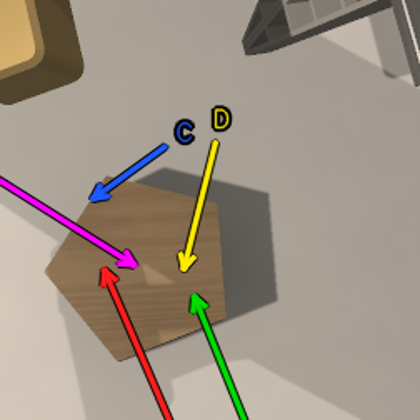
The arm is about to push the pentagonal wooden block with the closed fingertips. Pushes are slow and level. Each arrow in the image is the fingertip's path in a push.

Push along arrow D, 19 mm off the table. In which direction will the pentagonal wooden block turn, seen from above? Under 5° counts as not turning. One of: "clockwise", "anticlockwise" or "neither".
clockwise
